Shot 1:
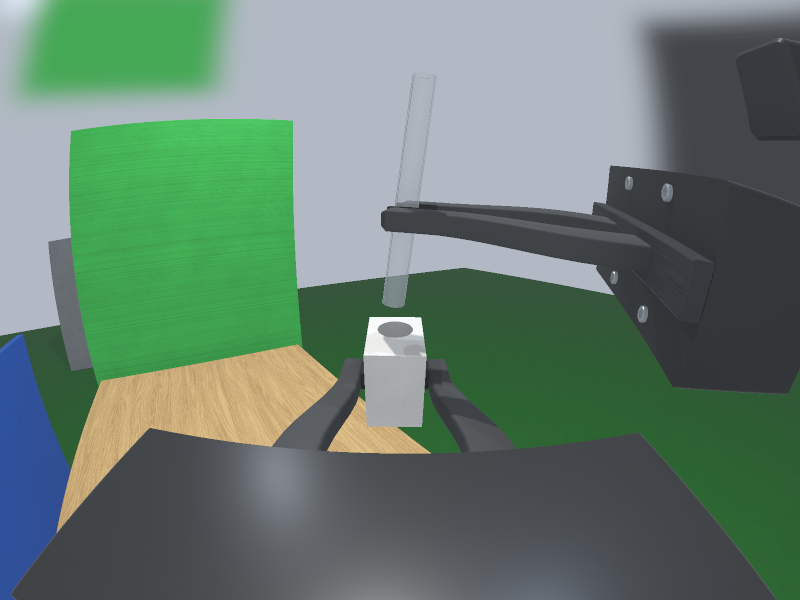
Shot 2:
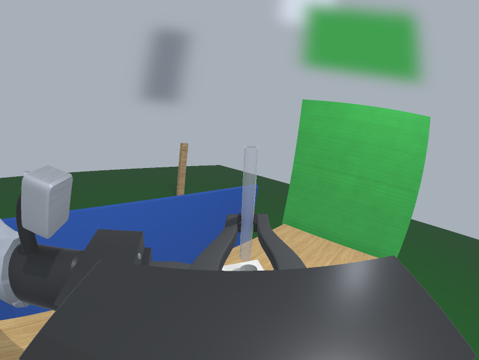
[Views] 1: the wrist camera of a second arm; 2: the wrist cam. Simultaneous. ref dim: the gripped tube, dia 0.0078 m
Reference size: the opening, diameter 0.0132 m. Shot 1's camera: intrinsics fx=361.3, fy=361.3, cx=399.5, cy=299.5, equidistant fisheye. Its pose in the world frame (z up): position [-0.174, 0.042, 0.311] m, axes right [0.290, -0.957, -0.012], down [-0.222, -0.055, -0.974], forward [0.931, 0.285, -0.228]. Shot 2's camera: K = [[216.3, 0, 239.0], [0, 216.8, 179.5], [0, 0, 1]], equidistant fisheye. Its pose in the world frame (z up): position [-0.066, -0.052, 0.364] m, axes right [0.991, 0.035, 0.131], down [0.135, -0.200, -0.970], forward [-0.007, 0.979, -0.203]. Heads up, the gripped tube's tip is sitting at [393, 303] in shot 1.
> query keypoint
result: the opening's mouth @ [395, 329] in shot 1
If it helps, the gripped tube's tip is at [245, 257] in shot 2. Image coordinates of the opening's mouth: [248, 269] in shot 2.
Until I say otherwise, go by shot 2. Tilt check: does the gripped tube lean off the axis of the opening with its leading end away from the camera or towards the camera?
Away

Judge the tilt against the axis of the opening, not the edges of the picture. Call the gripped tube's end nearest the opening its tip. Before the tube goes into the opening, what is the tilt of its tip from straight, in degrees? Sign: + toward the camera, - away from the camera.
-5.9°

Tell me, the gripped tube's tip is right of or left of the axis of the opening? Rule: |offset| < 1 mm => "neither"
Left

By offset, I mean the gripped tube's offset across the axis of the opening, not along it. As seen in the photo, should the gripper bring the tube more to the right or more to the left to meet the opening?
It should bring it more to the right.
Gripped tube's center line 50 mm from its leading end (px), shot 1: [412, 159]
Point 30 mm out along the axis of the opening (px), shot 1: [396, 251]
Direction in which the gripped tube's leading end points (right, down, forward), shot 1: [-0.13, 0.92, 0.36]
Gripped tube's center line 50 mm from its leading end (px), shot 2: [248, 194]
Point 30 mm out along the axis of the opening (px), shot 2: [248, 235]
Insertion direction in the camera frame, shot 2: [0.02, 0.96, 0.27]
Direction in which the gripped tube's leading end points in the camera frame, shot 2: [-0.03, 0.93, 0.37]
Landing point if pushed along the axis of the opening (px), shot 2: [245, 269]
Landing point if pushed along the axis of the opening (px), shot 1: [393, 332]

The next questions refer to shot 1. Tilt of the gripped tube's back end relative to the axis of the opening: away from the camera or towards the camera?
Away

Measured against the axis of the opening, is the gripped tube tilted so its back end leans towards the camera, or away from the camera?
Away
